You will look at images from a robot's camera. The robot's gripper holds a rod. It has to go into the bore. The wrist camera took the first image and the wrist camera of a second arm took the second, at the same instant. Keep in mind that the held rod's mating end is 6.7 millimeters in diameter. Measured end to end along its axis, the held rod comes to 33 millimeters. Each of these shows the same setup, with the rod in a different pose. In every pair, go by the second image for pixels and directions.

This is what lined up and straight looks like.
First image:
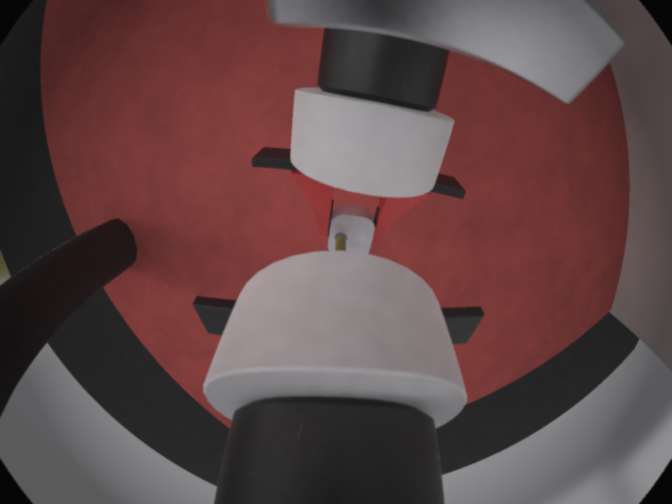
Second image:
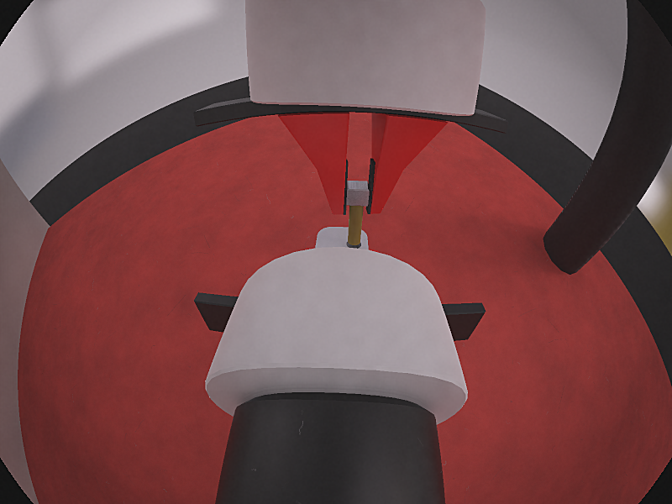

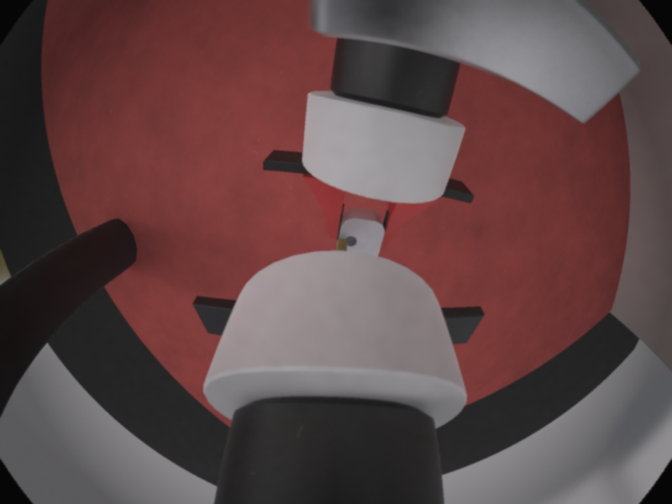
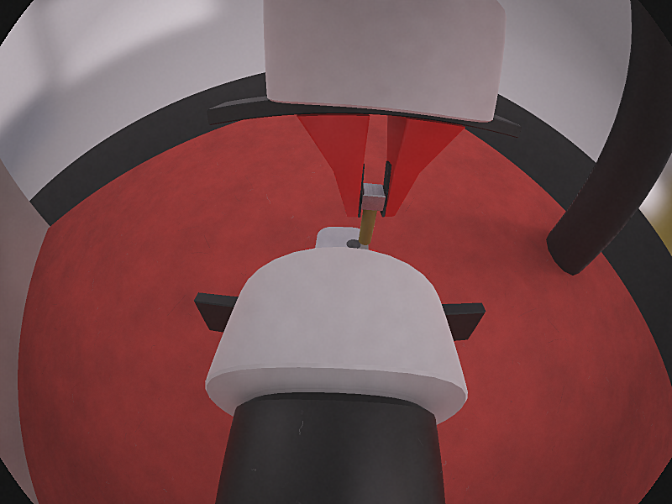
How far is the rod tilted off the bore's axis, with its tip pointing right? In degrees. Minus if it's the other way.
-3

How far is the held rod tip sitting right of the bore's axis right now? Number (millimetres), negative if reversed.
5.5

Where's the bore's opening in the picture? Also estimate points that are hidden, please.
[353, 244]

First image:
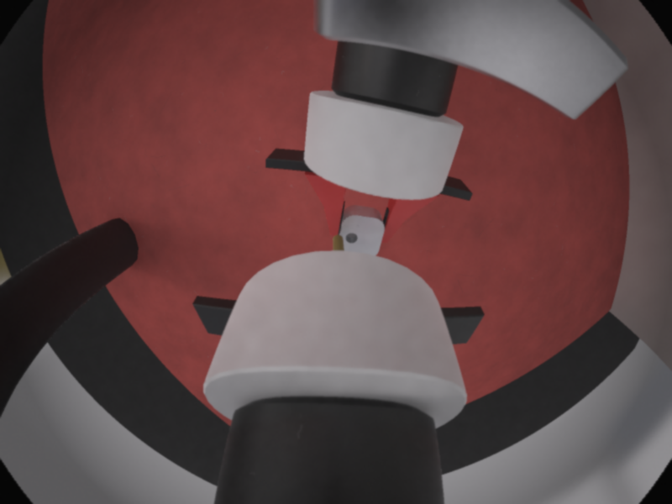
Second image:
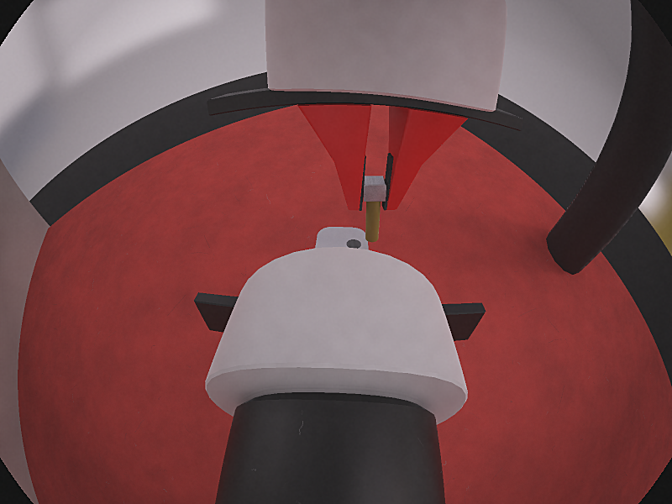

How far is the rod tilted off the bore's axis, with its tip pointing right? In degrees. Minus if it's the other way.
4

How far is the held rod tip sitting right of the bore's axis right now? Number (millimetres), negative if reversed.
9.0

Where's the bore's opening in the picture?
[353, 244]

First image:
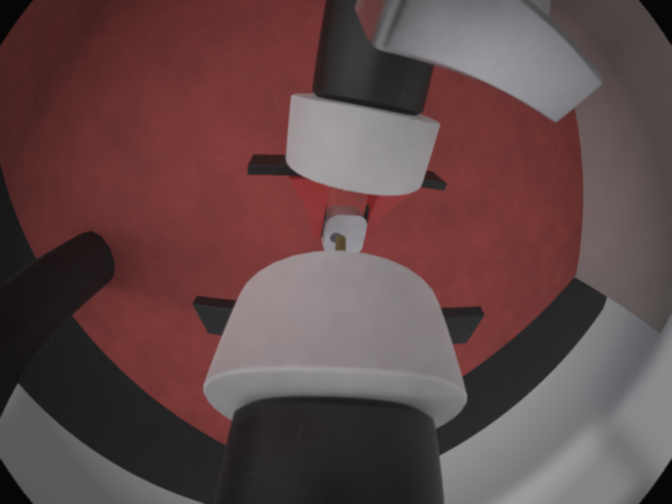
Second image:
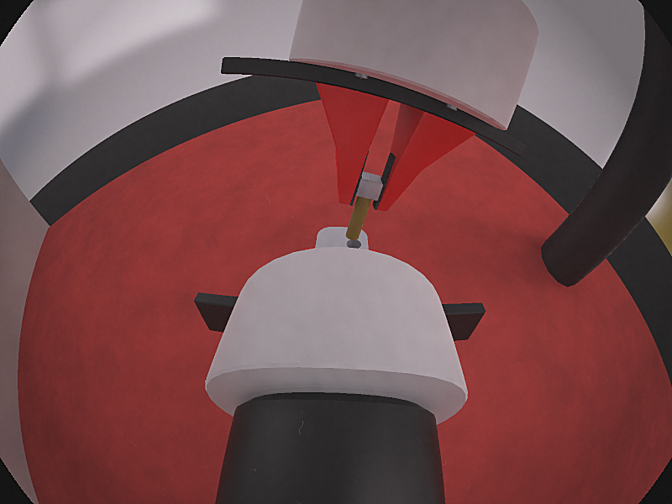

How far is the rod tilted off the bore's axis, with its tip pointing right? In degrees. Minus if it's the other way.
-12

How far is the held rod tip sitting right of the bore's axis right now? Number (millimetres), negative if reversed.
-1.2

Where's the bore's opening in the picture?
[353, 244]

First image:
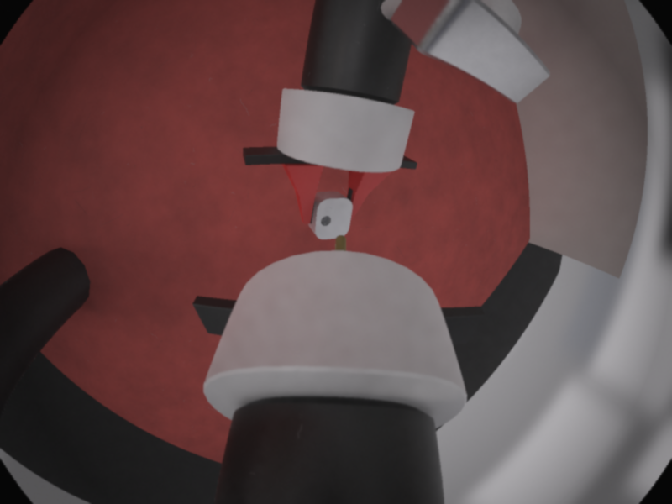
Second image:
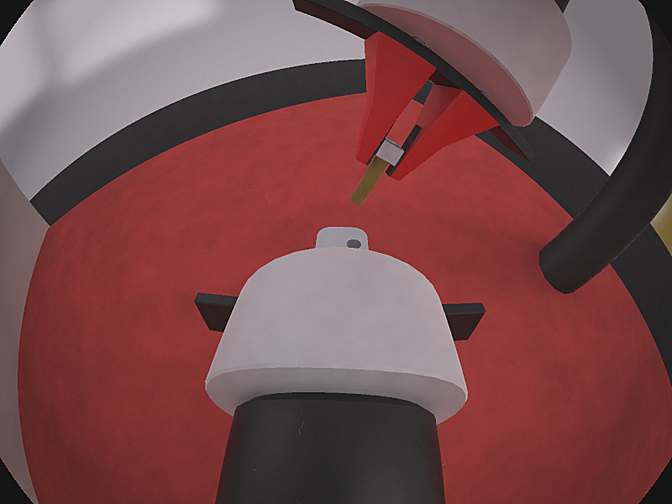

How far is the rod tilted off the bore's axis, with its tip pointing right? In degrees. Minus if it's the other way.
-26

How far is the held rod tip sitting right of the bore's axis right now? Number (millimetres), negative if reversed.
-0.2

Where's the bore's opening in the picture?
[353, 244]

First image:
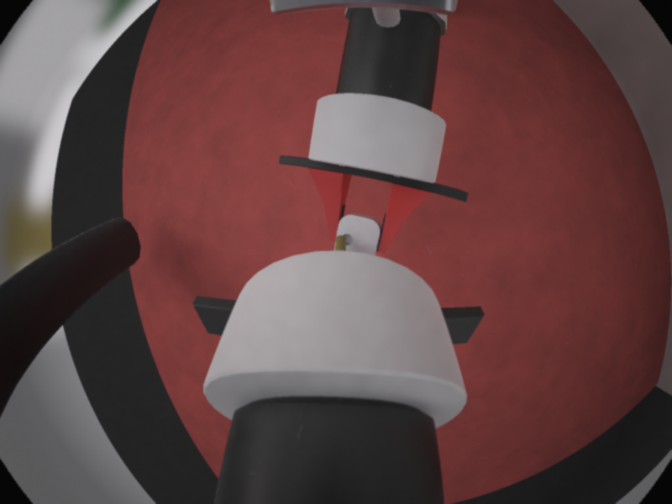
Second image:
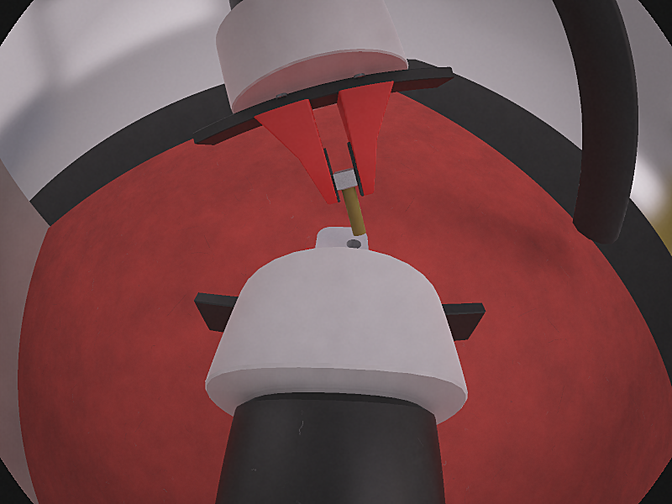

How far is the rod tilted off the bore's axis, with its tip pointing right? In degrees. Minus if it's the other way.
18

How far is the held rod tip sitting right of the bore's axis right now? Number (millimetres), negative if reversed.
2.5

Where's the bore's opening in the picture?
[353, 244]
